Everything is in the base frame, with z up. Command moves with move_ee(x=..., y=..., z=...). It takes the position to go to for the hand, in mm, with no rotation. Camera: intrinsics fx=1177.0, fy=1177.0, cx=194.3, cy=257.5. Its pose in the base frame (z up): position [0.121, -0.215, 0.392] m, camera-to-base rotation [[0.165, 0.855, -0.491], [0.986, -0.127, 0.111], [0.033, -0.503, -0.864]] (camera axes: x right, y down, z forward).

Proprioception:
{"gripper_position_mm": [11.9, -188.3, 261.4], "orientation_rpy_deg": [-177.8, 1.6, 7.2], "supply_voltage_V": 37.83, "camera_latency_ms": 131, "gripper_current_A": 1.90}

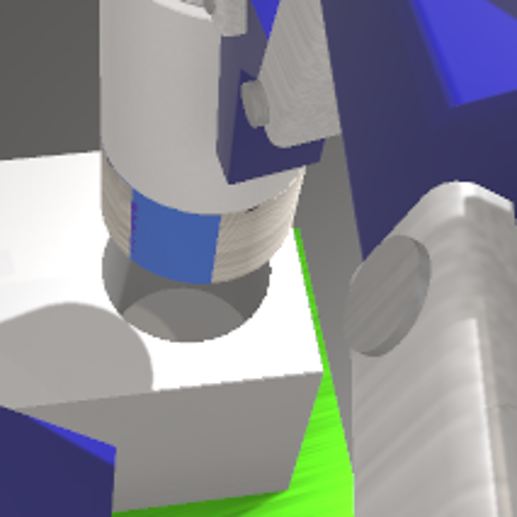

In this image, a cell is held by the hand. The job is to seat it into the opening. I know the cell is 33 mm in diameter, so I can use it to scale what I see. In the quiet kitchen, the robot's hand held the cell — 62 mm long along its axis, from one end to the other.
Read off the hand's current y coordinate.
-188.3

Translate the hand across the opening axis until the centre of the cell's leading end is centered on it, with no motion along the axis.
move_ee(x=-1.4, y=-186.8, z=261.4)
